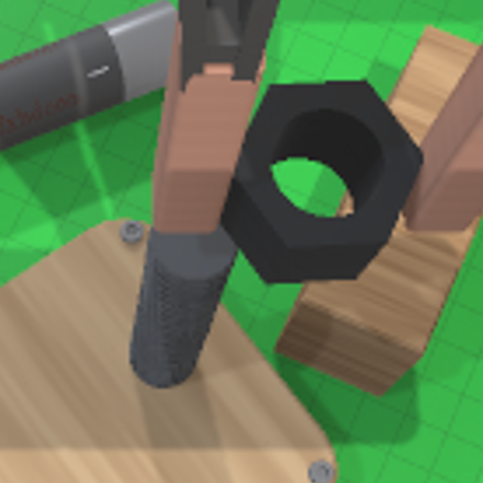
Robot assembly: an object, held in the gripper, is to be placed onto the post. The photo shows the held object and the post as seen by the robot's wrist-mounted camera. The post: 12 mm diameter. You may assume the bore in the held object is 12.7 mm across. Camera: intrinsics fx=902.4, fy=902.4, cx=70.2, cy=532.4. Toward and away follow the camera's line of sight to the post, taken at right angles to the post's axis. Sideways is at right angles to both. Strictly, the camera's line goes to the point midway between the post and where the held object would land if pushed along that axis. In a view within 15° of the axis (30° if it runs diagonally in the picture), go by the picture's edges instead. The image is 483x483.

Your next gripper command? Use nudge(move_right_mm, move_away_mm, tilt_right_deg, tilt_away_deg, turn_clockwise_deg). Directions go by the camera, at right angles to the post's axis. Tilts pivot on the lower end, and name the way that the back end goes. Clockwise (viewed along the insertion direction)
nudge(-11.0, -4.7, -3, 2, 0)
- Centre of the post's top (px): [194, 239]
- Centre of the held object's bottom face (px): [301, 207]
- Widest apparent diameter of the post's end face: 89 px
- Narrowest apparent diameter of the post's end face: 82 px
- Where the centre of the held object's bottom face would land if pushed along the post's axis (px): [288, 235]
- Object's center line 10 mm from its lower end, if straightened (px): [324, 159]
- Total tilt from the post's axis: 3°
